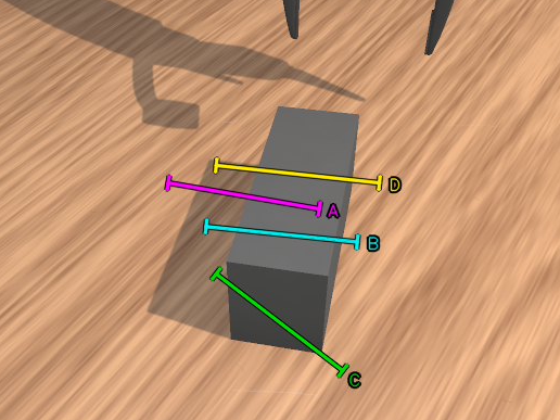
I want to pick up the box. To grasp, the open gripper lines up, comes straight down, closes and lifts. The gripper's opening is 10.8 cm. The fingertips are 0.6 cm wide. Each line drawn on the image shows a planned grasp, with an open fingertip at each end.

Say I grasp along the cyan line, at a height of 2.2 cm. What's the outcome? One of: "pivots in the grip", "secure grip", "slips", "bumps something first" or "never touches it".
secure grip
